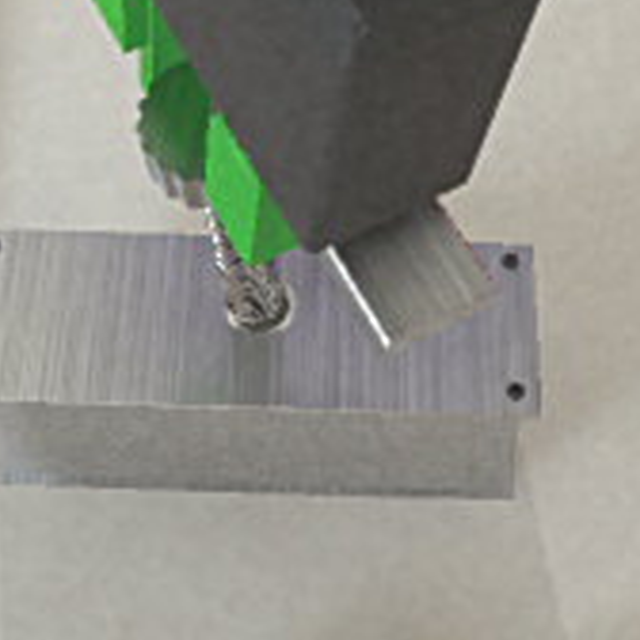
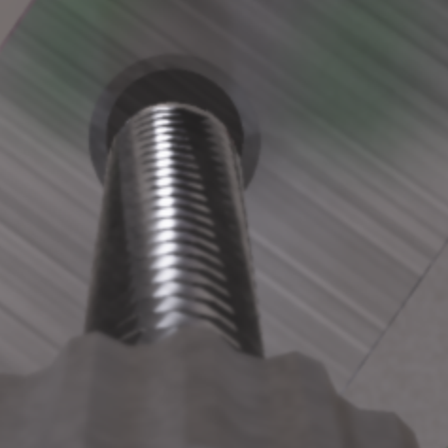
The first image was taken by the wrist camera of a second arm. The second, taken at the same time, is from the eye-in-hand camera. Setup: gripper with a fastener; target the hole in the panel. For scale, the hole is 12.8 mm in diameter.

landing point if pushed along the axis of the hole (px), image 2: x=174, y=155
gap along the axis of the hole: 2.9 mm
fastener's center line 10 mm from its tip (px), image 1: x=249, y=279
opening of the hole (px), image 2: x=174, y=140
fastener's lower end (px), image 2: x=173, y=163
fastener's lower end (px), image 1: x=254, y=300
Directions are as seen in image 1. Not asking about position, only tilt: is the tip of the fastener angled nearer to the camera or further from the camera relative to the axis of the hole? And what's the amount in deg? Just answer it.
further, 4 deg
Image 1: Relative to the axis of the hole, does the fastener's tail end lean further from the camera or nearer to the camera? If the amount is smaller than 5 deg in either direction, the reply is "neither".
neither
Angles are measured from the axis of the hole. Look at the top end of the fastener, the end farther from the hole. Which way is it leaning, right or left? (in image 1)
Left
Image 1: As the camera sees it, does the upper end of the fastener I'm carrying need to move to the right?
Yes
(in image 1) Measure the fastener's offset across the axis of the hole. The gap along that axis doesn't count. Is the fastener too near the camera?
Yes
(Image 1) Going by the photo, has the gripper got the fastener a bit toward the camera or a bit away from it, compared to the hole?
A bit toward the camera, 0.7 mm.
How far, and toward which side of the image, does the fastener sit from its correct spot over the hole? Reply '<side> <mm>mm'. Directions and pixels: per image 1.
left 1.2mm
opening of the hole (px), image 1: x=260, y=303
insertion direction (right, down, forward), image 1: [-0.03, 0.50, 0.86]
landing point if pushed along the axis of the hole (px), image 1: x=254, y=307
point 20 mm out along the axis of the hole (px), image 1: x=257, y=255
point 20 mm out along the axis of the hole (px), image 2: x=166, y=198
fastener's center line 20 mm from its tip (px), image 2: x=173, y=251
